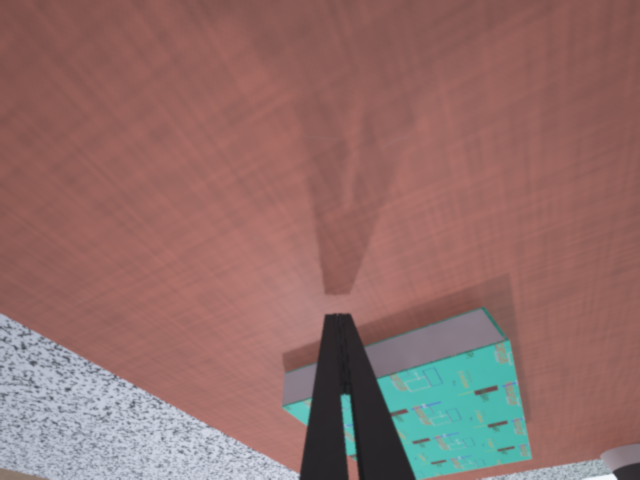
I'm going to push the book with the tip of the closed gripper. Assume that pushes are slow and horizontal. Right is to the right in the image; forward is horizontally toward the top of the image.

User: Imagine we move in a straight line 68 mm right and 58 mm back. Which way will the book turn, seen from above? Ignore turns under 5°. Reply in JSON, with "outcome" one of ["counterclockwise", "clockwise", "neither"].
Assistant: {"outcome": "clockwise"}

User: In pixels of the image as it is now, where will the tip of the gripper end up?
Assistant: [433, 372]
